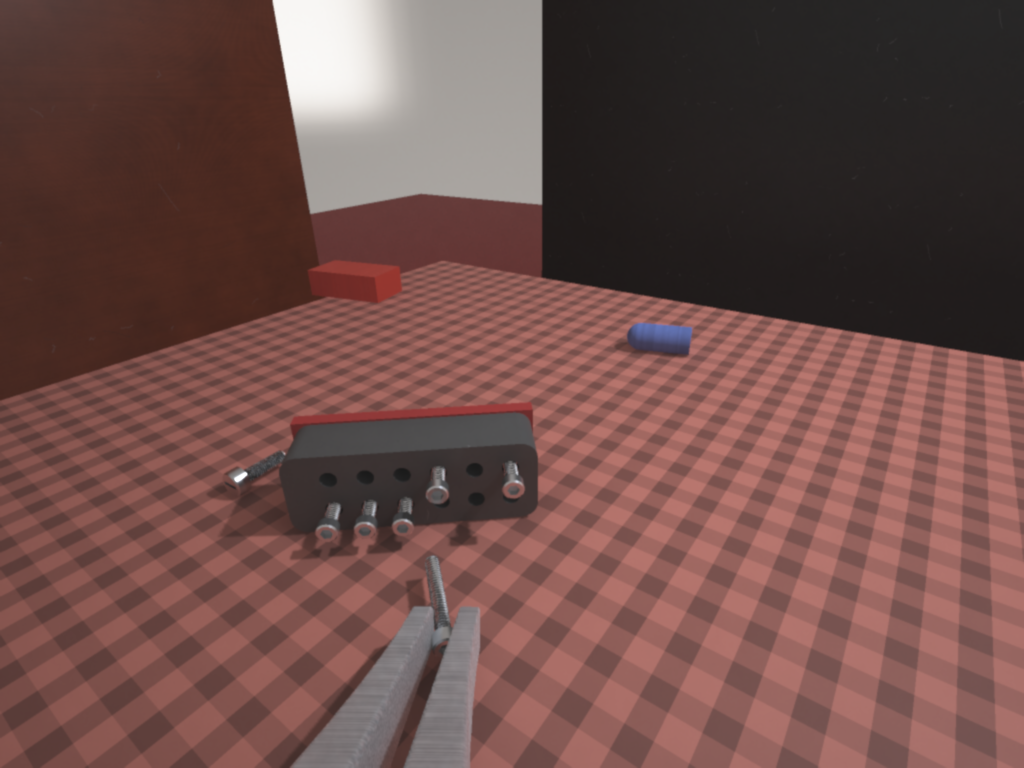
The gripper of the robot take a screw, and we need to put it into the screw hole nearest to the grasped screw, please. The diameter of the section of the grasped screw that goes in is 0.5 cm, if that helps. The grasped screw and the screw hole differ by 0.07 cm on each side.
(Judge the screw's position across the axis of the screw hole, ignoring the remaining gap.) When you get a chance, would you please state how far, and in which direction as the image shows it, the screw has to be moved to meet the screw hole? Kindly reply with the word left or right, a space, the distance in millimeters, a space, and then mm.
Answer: right 2 mm
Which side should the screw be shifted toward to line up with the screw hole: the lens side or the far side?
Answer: the lens side
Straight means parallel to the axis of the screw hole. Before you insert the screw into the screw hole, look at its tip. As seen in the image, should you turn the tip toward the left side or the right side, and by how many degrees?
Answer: The right side, 9 degrees
